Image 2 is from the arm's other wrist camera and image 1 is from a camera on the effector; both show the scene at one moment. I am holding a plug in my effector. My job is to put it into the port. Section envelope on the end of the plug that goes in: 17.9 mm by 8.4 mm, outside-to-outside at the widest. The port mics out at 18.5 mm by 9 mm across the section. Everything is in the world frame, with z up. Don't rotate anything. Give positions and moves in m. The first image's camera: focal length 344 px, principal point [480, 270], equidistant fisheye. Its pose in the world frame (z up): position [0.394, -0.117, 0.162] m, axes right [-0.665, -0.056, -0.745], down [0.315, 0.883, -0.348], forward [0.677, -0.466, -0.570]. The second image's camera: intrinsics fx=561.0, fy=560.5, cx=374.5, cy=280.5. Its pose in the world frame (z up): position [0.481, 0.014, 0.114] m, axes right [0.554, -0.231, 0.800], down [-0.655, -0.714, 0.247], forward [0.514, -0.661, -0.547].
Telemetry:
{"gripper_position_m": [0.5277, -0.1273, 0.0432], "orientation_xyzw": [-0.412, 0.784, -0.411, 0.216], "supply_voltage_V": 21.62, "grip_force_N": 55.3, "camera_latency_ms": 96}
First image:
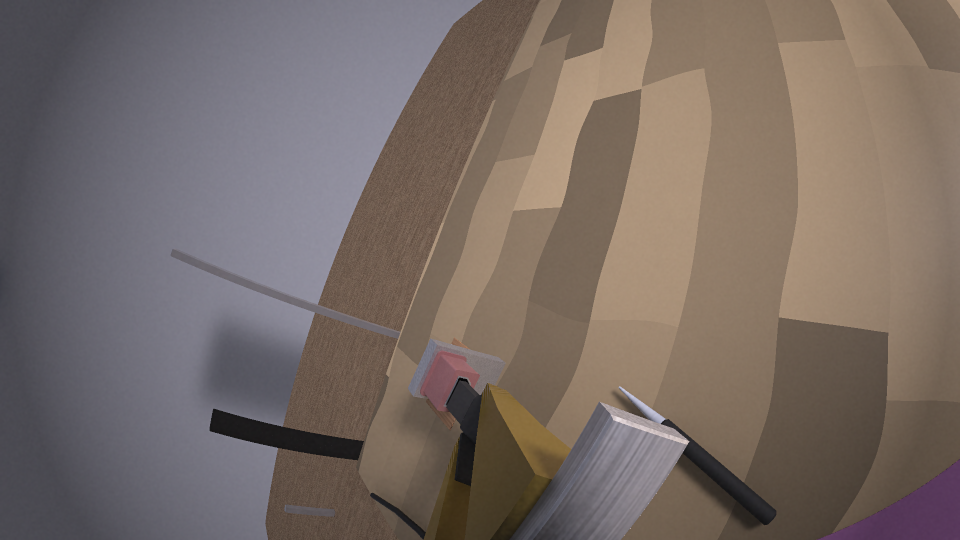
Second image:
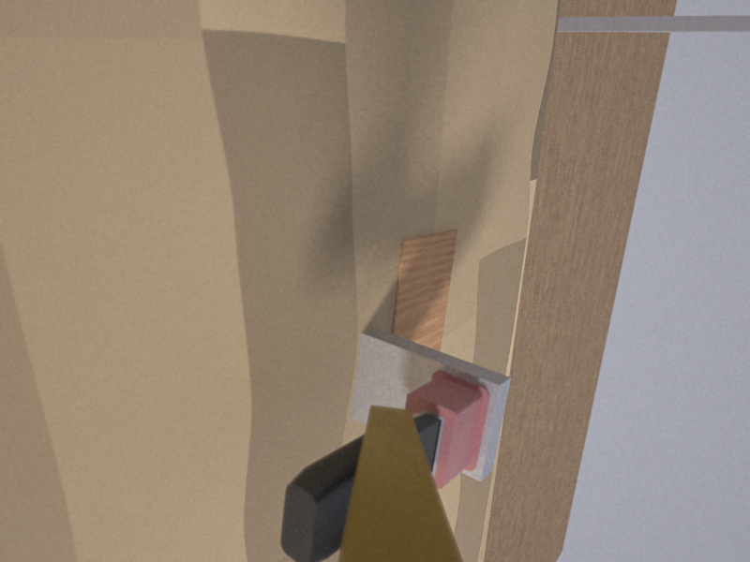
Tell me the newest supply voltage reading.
21.62 V
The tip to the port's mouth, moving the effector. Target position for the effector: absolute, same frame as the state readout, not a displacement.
[0.5282, -0.1287, 0.0429]
